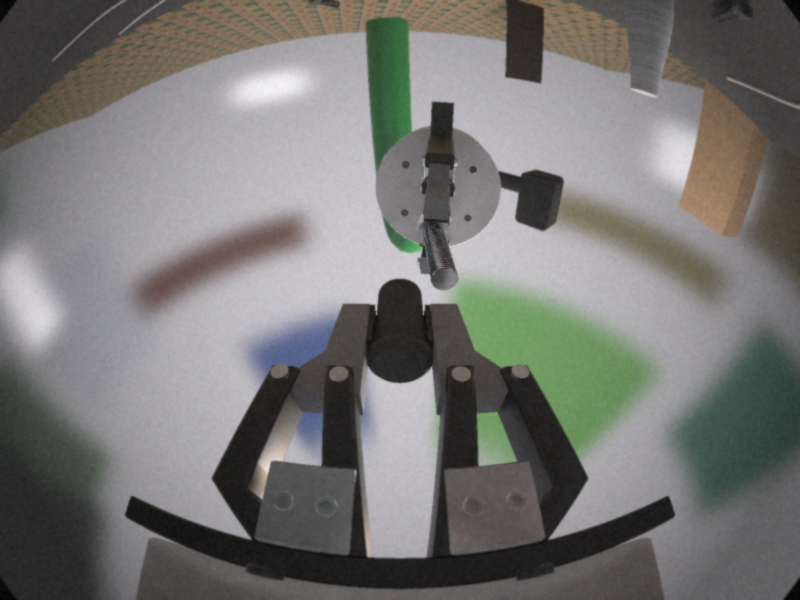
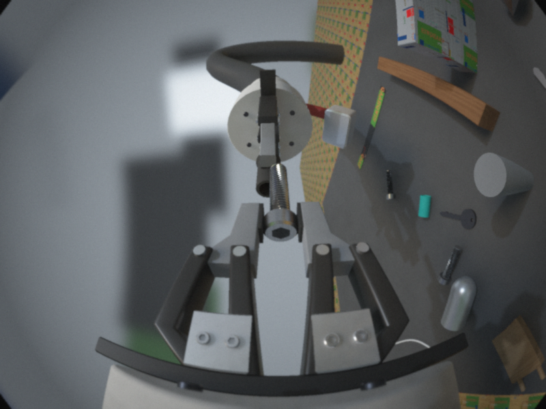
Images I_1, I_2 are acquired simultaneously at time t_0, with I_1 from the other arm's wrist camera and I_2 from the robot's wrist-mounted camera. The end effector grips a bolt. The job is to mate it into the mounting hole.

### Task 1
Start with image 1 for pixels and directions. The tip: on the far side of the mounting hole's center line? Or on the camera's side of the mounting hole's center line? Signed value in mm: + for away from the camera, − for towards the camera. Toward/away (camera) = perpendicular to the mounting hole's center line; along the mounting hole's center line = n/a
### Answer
-5
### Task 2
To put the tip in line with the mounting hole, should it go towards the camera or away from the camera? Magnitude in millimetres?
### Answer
5 mm away
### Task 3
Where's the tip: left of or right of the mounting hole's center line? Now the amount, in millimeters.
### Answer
16 mm right
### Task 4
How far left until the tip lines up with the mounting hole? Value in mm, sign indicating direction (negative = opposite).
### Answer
16
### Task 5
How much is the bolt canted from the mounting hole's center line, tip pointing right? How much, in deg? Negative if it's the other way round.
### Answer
0
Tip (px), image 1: (444, 279)
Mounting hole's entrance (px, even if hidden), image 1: (400, 295)
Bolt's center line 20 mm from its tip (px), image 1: (438, 252)
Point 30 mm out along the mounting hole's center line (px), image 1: (400, 255)
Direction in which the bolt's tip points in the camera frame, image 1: [0.01, 0.61, -0.79]
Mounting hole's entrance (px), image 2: (267, 189)
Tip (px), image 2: (278, 169)
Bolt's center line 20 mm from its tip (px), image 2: (279, 193)
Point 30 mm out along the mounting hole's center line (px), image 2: (267, 226)
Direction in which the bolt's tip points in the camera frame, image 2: [-0.01, -0.73, 0.69]
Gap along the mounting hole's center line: 0 mm
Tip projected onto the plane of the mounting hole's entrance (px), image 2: (278, 169)
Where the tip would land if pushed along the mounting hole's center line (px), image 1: (444, 280)
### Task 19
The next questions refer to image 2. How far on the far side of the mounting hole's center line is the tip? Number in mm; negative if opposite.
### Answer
-16
